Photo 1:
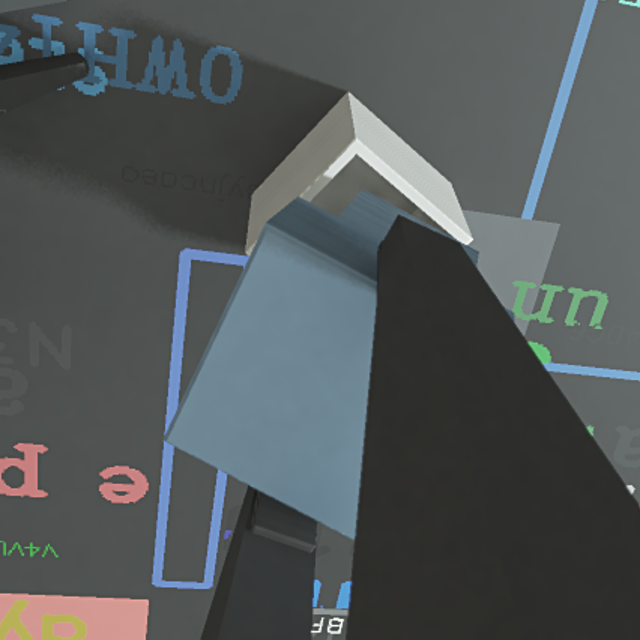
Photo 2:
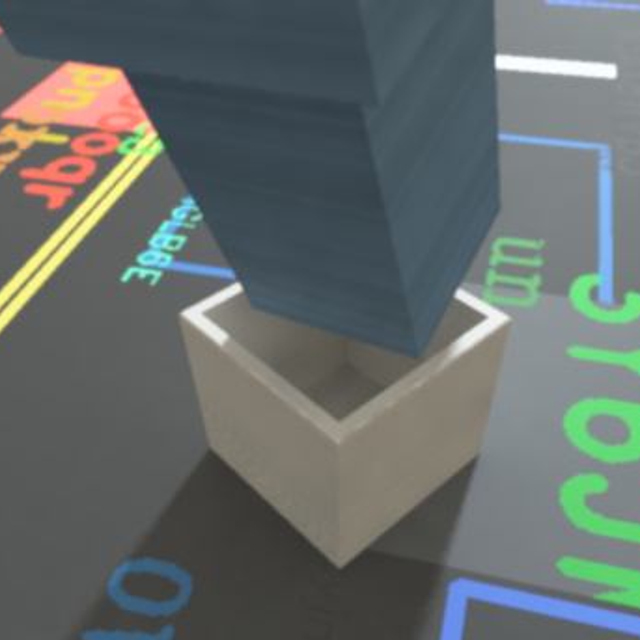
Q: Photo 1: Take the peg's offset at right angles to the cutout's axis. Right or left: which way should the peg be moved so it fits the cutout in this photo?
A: left

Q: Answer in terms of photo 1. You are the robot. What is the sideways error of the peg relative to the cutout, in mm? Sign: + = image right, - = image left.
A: +7.1 mm

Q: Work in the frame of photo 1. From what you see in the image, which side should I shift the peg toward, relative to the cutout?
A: The left

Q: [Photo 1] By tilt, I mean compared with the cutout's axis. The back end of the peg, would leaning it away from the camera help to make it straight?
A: Yes

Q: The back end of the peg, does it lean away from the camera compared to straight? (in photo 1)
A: No

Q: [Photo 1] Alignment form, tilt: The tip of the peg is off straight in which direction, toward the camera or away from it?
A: The tip is off straight by 14° away from the camera.

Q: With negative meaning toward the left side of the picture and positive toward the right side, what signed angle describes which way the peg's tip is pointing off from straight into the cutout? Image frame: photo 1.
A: +12°

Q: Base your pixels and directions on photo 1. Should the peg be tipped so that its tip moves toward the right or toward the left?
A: Its tip should move toward the left.

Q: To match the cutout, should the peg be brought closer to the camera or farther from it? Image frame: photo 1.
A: Closer

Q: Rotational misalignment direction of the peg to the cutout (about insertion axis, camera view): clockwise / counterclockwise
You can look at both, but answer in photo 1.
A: counterclockwise
